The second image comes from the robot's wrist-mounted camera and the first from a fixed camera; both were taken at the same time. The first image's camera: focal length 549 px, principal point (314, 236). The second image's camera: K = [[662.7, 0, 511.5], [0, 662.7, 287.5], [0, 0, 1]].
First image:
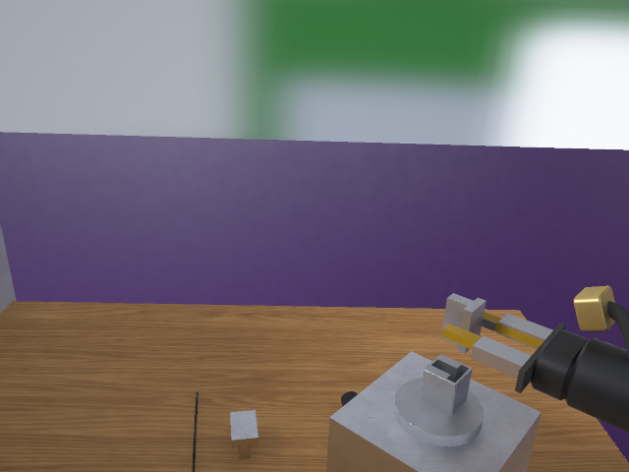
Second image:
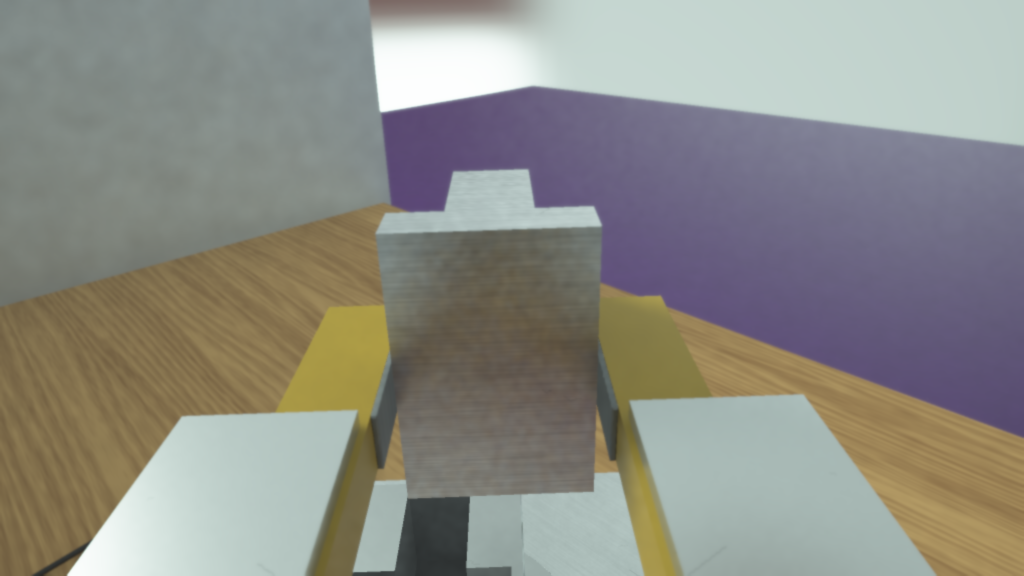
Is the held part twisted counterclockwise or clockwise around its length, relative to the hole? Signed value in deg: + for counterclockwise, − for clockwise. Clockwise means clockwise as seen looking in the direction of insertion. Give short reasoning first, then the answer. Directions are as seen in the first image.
Across its tip, its midline runs from (444, 335) to (472, 347)
Matched to the hole, that would run from (444, 335) to (472, 347)
So it's rolled about 0°
Answer: 0
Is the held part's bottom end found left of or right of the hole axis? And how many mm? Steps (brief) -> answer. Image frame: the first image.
Tip at (457, 341), hole at (448, 368)
Gap along the axis ≈ 27.7 mm
Pushed straight in, it lands at (454, 362)
Its miss has a component of 5.2 px right
Scale that way ≈ 0.94 px/mm
Offset = 5.2 / 0.94 = 5.5 mm
Answer: 5.5 mm right
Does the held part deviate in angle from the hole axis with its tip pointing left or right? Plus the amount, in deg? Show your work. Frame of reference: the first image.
Tip at (457, 341)
50 mm back along its center line: (464, 301)
If it were straight, that would be at (464, 301)
The difference has a component of 0.0 px left
At about 0.98 px/mm, that's 0.0 / 0.98 = 0.0 mm
Its back end leans asin(0.0 / 50) = 0° that way
Answer: 0°
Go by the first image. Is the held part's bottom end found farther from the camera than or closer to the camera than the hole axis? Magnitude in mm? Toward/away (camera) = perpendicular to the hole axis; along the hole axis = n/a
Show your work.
The first image: tip at (457, 341), hole at (448, 368)
The second image: tip at (500, 436), hole at (433, 543)
Let g be the gap along the axis, d the offset away from the first image's camera, and s the offset to the right in the first image
s ≈ 5.5 mm
In the first image it looks 31.1 mm out along the axis: 0.82 g + 0.57 d = 31.1
In the second image it looks 15.6 mm across the axis (right is positive): 0.97 d + 0.23 s = 15.6
Solving: g = 27.7 mm, d = 14.8 mm
Answer: 14.8 mm farther
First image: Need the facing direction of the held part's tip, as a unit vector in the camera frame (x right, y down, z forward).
[-0.03, 0.92, 0.39]
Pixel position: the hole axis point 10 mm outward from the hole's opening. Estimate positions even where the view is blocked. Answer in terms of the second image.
(429, 508)
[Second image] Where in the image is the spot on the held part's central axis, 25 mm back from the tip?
(495, 328)
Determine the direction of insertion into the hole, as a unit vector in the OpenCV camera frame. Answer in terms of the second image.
[0.03, 0.91, 0.42]
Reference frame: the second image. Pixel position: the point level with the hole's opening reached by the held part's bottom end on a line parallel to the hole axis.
(505, 539)
